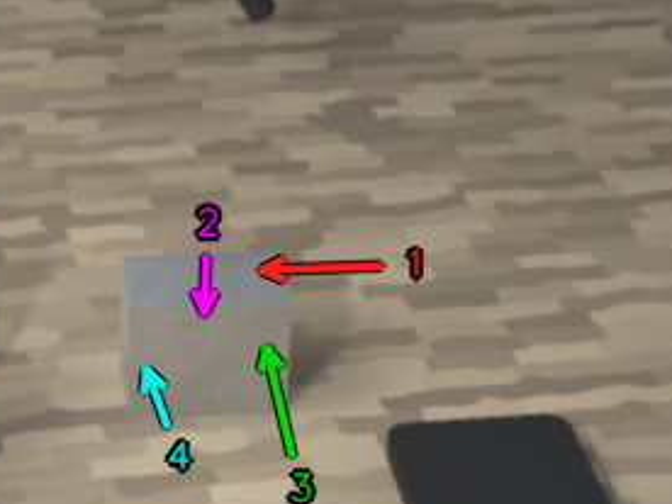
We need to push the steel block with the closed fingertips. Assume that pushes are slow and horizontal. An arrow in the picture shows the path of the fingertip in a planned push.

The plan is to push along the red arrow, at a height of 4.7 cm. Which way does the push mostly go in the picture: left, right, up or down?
left

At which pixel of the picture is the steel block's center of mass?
(203, 334)

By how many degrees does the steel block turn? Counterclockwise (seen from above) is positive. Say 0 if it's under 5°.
14
